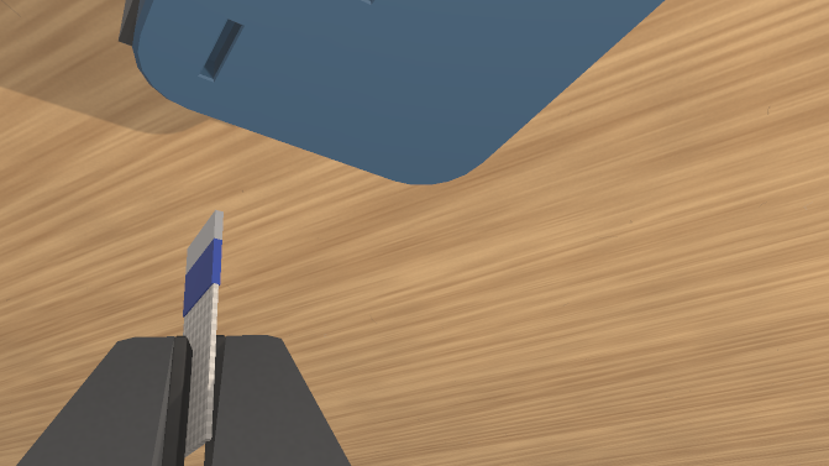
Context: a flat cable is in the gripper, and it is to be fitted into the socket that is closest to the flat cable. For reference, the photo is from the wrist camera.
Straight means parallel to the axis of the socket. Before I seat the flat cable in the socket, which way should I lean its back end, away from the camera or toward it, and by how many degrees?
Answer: Toward the camera, by 2 degrees.
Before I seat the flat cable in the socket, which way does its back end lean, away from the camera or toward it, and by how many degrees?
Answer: Away from the camera, by 2 degrees.
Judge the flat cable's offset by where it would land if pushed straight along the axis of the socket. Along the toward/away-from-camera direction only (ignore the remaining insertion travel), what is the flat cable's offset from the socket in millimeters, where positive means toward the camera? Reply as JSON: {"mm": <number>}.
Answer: {"mm": -2}
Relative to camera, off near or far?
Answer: Far
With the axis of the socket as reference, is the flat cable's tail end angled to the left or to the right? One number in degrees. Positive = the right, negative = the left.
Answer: +1
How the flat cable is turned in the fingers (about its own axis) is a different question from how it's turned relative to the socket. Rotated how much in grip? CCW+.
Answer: -29°
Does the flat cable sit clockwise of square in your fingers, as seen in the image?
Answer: Yes
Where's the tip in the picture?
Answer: (204, 230)
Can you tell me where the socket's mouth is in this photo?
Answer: (220, 51)
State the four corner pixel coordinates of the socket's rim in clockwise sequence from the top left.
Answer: (227, 20), (241, 26), (213, 80), (200, 75)
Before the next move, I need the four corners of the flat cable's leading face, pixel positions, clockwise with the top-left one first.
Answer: (215, 209), (223, 211), (194, 250), (187, 248)
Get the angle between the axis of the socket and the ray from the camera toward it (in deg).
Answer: 42°
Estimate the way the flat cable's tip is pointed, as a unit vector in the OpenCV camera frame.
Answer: [-0.03, -0.89, 0.45]
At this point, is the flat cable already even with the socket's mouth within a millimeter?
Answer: no
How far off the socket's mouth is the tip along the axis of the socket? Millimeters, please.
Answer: 30 mm
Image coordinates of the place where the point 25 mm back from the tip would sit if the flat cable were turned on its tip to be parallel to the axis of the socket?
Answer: (189, 420)
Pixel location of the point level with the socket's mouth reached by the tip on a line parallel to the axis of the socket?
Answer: (218, 64)
